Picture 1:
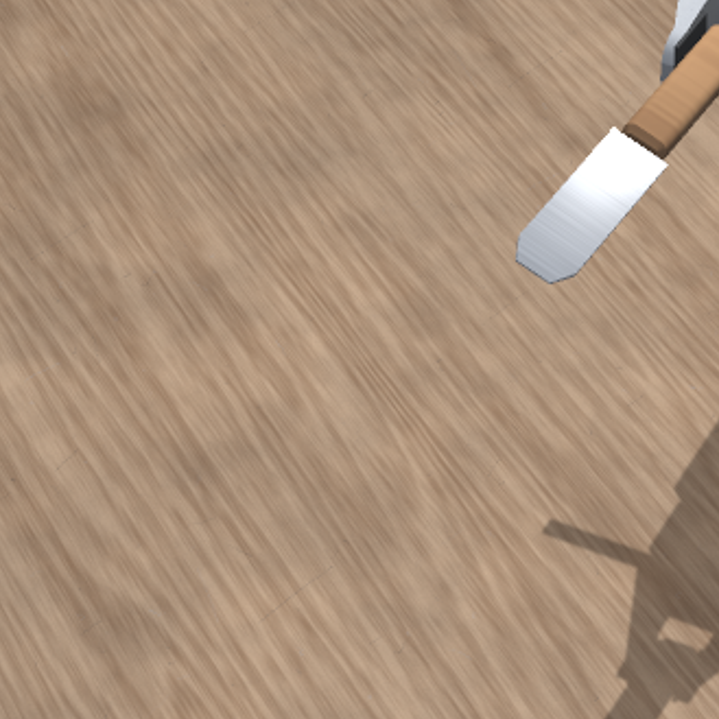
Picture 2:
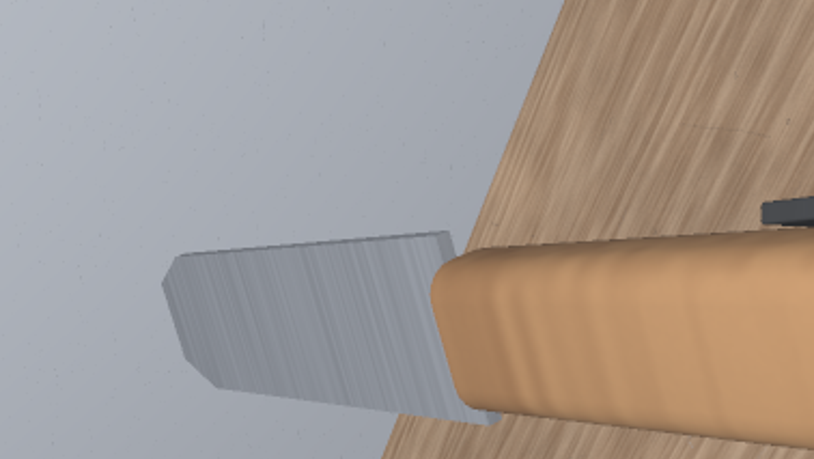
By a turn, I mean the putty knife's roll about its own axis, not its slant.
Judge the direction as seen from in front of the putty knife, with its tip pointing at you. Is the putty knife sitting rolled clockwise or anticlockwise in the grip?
Clockwise
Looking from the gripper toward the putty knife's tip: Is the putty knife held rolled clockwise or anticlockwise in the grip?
Anticlockwise
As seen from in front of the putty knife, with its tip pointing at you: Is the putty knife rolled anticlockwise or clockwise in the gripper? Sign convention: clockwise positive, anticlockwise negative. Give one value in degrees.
+20
